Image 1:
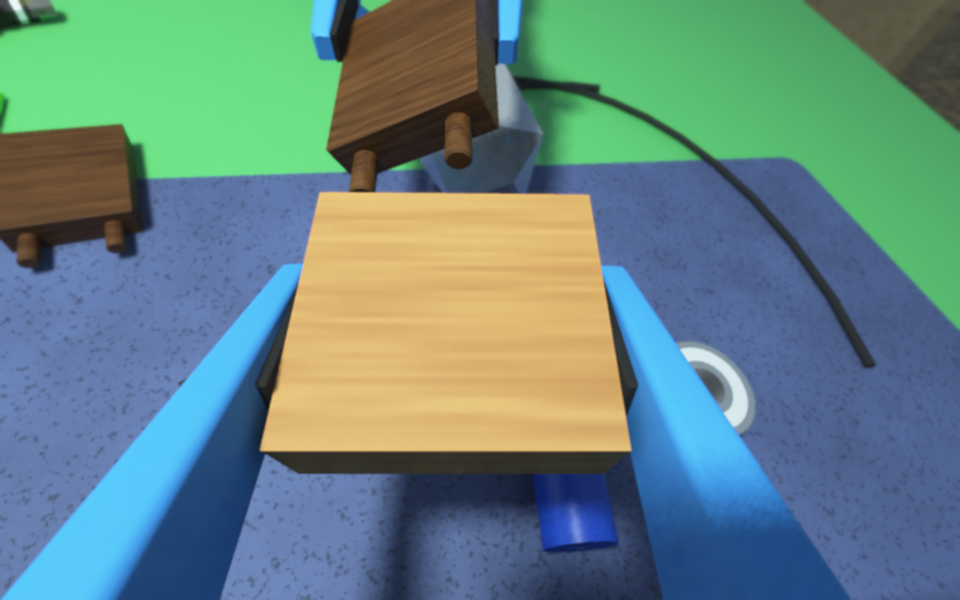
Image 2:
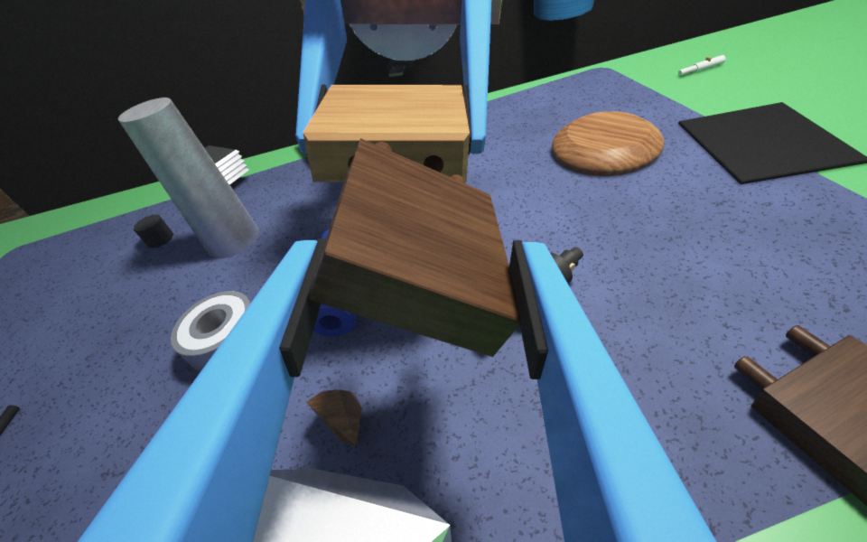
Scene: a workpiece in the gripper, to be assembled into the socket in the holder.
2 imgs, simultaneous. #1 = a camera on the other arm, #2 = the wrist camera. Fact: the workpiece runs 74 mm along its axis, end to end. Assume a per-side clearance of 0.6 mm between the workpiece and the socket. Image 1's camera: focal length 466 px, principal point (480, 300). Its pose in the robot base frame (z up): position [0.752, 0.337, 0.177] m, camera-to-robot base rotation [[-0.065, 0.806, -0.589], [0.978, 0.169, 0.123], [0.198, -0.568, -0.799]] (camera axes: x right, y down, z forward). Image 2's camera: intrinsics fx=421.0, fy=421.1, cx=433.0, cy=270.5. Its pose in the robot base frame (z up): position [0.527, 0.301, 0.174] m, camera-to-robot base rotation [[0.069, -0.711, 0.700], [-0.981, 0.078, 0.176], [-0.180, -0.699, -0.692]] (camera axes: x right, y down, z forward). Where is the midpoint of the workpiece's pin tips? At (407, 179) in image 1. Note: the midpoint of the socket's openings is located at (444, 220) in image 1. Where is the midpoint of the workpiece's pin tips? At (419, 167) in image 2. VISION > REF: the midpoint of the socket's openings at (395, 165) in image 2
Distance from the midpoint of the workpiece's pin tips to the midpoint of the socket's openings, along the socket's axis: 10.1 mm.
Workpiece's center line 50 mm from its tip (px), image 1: (416, 56)
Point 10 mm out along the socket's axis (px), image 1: (446, 191)
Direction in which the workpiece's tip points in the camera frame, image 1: [0.02, 0.88, -0.48]
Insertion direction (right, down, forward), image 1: [0.00, 0.86, -0.51]
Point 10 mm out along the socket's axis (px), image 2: (393, 177)
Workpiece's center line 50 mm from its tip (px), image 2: (419, 247)
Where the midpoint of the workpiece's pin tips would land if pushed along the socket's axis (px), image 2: (420, 154)
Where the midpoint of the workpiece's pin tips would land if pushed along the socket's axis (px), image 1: (404, 209)

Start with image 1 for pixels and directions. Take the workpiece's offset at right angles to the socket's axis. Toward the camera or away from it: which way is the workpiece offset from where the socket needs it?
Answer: Toward

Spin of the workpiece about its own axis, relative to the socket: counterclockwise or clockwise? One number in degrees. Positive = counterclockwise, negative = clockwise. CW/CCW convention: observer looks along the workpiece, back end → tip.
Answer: -25.4

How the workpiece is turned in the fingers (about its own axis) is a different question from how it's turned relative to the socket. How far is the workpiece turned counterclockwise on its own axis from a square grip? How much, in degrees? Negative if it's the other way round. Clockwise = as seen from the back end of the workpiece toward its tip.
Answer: -25.3

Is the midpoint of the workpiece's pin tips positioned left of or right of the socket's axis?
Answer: Left

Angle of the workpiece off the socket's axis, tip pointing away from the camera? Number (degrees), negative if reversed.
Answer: +1.7
